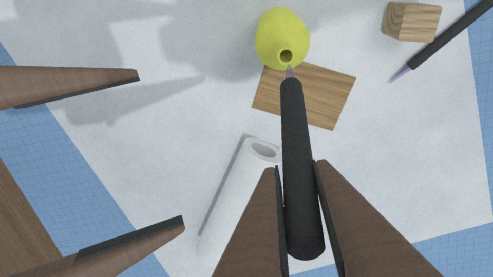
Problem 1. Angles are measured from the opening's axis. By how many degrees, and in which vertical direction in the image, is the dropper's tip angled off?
11.8° up
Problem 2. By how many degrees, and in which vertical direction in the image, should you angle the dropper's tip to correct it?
11.8° down
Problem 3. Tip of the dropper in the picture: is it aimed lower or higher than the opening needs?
higher
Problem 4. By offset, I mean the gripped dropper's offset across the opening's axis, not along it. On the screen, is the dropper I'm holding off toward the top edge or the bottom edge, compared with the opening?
top
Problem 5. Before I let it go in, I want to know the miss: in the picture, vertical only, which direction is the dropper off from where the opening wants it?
Up
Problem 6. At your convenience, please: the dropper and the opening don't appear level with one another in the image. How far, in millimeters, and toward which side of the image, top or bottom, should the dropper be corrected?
Toward the bottom, 0.8 mm
